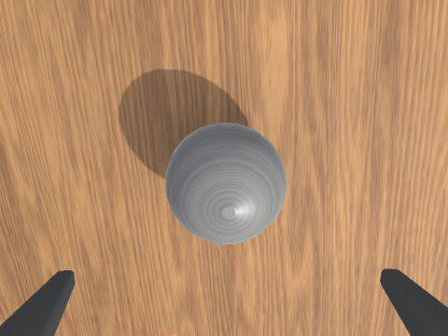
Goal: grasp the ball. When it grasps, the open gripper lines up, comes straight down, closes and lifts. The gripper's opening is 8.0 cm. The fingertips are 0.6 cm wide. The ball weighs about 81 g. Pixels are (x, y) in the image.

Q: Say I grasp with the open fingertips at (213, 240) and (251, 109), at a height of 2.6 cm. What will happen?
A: It's held firmly, and lifts cleanly.
